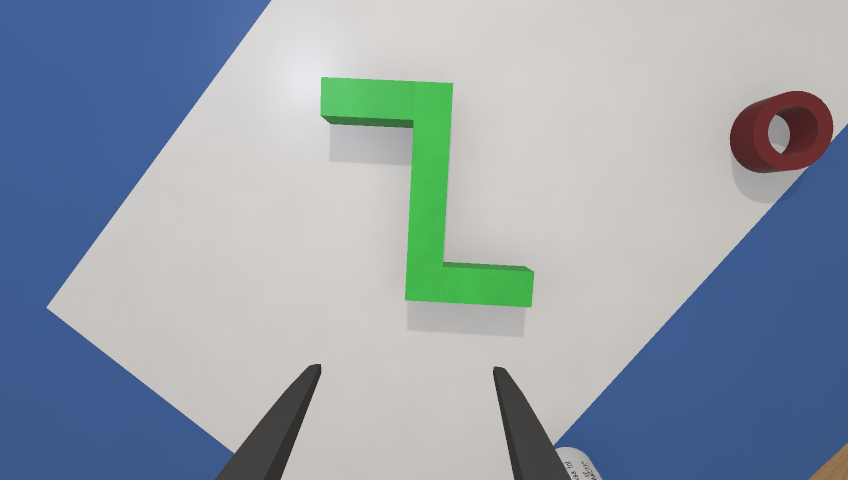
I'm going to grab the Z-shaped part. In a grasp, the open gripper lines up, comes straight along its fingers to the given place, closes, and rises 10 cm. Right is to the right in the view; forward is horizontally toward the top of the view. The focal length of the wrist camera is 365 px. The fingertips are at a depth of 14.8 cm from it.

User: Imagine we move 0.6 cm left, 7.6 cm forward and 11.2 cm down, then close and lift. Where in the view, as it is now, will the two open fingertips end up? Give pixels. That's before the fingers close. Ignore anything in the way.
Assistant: (359, 193) and (459, 193)

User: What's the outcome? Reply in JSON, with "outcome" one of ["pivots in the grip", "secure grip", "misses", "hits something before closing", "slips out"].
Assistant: {"outcome": "secure grip"}

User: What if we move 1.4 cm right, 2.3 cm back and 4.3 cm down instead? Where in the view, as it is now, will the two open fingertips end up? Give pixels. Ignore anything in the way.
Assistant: (372, 374) and (505, 376)

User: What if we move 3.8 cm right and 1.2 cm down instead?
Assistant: (416, 356) and (577, 358)

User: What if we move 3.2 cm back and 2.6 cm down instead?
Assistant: (339, 408) and (483, 410)

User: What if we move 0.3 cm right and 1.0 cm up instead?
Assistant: (321, 379) and (506, 382)

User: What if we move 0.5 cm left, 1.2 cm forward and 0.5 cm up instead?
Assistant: (304, 343) and (483, 345)

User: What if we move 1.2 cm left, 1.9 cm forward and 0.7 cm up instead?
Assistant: (285, 327) and (466, 329)

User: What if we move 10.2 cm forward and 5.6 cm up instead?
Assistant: (237, 49) and (541, 47)
